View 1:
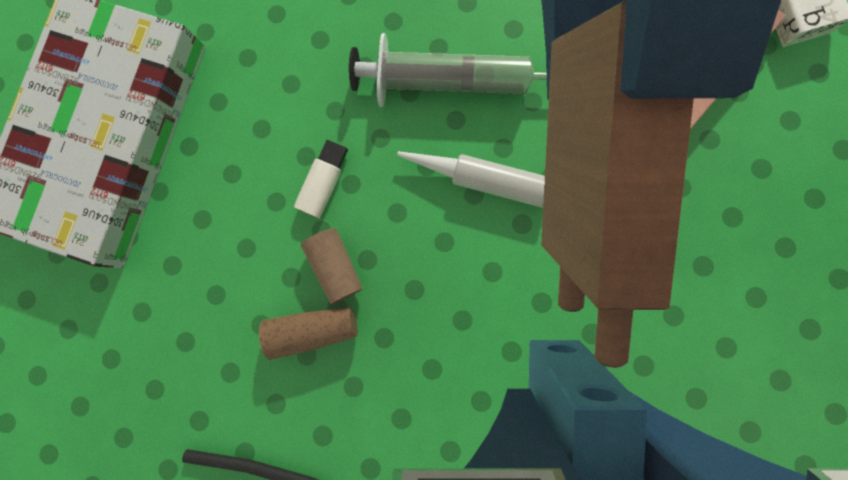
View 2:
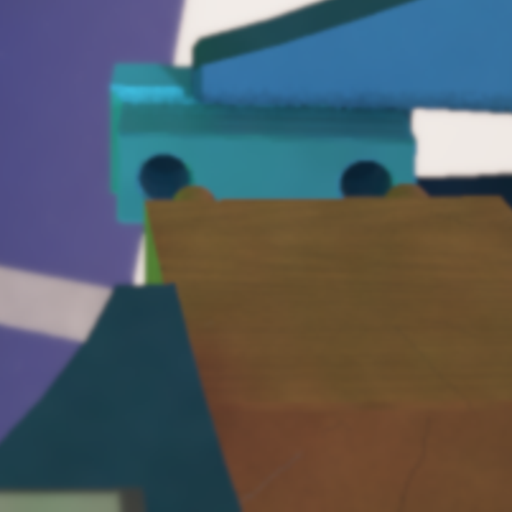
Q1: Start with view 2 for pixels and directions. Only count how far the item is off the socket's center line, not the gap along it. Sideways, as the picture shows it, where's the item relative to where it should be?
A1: Too far right

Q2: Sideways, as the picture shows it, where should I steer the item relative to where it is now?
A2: Further left

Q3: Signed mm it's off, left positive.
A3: -3.1 mm

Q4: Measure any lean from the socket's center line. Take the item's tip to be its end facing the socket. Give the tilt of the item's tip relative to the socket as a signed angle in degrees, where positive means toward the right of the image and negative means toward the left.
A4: -7°
